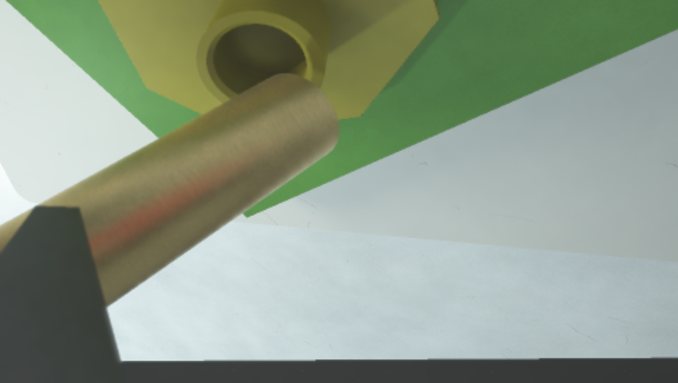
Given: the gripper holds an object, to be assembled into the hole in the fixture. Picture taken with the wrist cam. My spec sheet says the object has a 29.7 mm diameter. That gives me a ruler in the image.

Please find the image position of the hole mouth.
[257, 66]
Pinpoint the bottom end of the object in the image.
[296, 115]
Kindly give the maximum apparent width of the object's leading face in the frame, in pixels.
95 px
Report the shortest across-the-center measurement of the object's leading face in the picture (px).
65 px
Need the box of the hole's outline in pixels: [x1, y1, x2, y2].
[211, 26, 306, 103]
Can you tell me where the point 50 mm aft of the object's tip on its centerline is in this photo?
[182, 186]
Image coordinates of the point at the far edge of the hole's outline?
[248, 101]
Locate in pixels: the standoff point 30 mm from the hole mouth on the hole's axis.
[239, 117]
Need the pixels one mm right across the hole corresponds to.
2.9
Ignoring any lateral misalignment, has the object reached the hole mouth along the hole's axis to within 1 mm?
no
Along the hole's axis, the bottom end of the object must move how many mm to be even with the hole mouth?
16.6 mm
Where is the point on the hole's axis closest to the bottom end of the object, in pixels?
[247, 93]
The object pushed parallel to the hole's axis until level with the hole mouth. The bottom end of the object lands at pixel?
[302, 87]
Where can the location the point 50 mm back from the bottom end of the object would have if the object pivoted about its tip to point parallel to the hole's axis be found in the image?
[271, 233]
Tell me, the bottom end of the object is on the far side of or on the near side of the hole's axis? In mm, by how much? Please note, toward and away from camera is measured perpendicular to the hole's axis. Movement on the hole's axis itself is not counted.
far side, 3.7 mm
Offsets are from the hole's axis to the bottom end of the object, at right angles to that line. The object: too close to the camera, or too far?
Too far
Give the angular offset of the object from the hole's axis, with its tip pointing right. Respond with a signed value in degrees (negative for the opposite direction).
30
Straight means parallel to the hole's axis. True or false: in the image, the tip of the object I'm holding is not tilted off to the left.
True
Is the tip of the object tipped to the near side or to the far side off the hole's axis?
near side
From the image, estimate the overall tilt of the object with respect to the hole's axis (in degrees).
30°
